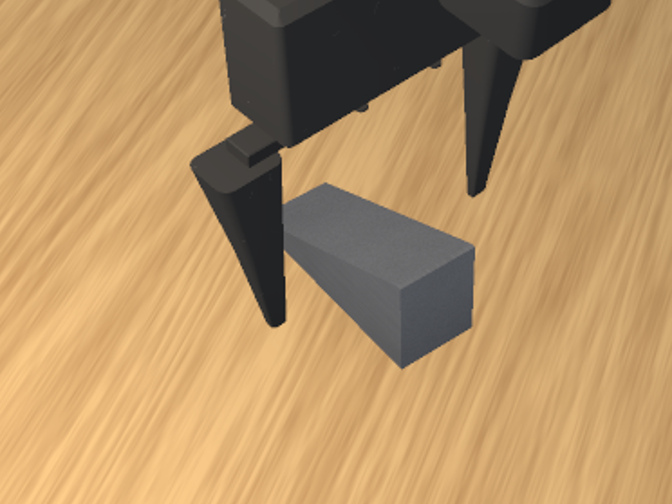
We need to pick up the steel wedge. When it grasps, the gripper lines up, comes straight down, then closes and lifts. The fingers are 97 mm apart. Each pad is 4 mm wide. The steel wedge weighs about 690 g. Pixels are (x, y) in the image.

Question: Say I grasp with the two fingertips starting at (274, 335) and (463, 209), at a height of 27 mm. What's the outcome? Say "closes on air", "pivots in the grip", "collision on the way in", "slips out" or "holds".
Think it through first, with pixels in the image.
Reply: Way in: clear.
The fingers overlap it by 9 mm from their tips.
Width at the pads: 35 mm
Once gripped, the pads press on it about 5° from head-on.
Weight: about 690 g
Center of mass: (382, 268), 6 mm horizontally from the middle of where it's gripped
The pads can hold that.
Answer: holds
